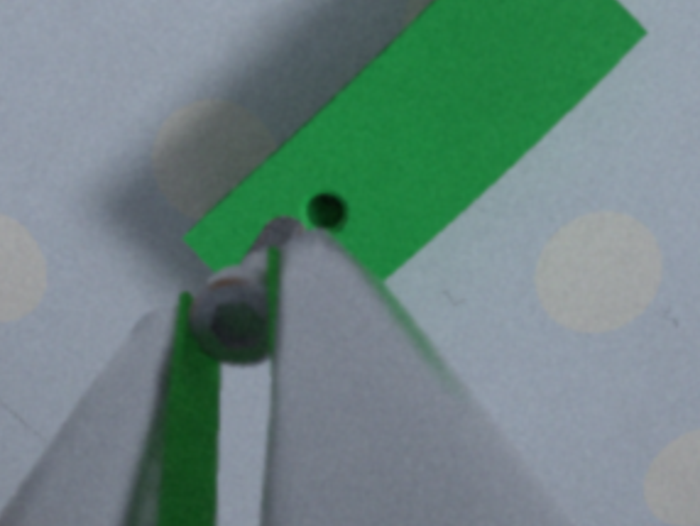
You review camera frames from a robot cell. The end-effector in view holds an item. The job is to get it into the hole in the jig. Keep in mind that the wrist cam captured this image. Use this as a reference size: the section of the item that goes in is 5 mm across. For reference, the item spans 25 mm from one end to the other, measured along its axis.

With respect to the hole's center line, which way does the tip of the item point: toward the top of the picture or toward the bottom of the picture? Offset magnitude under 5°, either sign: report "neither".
neither
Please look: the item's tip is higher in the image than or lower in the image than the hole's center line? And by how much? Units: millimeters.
higher, 9 mm
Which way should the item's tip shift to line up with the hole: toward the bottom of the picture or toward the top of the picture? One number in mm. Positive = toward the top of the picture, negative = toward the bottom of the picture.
-9
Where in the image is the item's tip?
[285, 237]
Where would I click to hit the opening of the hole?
[324, 212]
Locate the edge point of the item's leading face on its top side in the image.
[285, 215]
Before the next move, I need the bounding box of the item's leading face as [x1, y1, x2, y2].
[262, 215, 309, 260]
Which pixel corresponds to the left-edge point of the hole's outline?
[305, 212]
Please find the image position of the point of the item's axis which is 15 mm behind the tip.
[259, 285]
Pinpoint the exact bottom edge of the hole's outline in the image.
[323, 230]
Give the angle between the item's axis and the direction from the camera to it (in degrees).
18°
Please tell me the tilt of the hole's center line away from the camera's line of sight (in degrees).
16°
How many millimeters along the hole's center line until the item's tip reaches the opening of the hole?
44 mm
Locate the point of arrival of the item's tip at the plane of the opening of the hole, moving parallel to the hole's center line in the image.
[331, 153]
